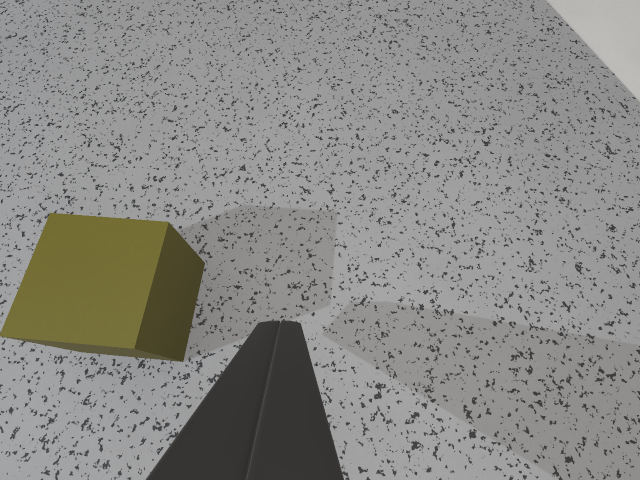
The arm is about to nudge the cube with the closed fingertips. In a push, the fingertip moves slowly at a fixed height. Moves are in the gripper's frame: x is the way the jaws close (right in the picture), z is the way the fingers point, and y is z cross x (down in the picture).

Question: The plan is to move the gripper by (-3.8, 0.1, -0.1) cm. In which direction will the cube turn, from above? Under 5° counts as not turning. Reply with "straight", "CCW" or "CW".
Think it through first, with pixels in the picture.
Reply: The push goes from (280, 332) to (112, 339).
In the picture, it goes mostly left.
The center of mass is at (121, 292). Projected to the push's height, it's at (125, 294).
The push's line passes below the center of mass.
Pushing left, below the center of mass, turns it clockwise.
Answer: CW
